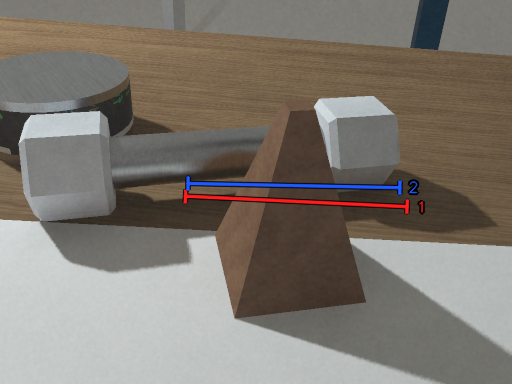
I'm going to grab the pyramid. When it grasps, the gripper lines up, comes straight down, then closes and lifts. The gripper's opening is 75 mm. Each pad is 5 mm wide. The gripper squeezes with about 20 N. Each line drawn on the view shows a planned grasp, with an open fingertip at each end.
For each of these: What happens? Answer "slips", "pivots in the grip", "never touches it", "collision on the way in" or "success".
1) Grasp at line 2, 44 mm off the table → success
